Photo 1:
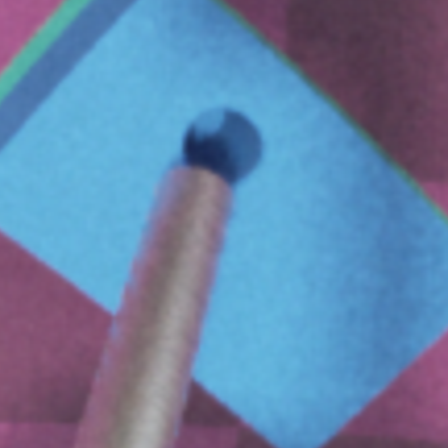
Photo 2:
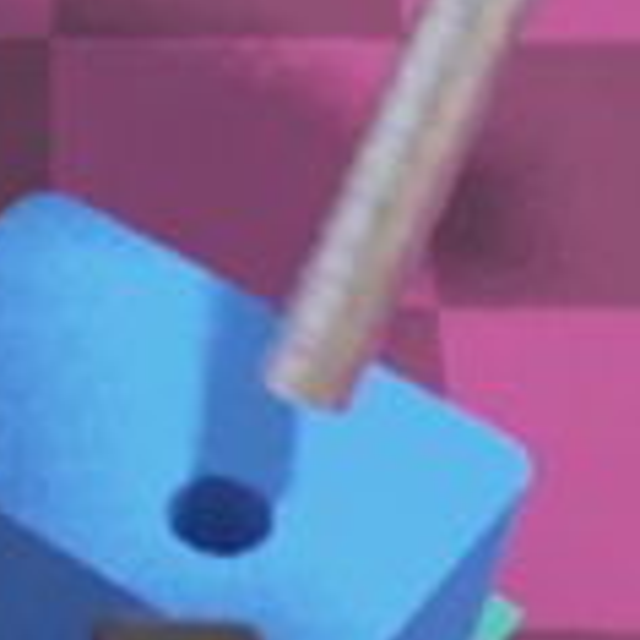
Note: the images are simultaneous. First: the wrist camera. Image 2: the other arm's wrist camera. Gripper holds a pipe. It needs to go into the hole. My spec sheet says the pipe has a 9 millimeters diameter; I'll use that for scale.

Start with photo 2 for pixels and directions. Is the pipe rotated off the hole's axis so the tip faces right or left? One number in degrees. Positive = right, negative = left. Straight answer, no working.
-11.5
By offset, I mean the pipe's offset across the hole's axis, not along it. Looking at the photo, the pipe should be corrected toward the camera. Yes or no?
Yes
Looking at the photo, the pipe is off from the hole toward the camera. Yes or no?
No
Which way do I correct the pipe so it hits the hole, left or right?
left
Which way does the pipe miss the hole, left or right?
right
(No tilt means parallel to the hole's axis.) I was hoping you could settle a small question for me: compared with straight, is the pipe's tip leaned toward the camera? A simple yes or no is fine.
Yes
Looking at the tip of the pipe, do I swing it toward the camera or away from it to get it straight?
Away
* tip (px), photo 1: [194, 197]
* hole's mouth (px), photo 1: [223, 148]
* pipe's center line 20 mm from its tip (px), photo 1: [160, 318]
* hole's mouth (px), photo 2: [219, 513]
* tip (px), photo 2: [303, 391]
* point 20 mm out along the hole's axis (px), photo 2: [249, 361]
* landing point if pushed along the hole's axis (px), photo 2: [281, 490]
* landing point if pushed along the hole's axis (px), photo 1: [173, 168]
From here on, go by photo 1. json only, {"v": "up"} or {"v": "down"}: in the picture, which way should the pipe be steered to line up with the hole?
{"v": "up"}
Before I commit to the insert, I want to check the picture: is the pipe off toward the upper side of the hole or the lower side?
It's off toward the lower side in the picture.
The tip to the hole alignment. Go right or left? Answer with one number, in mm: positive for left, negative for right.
-5.9
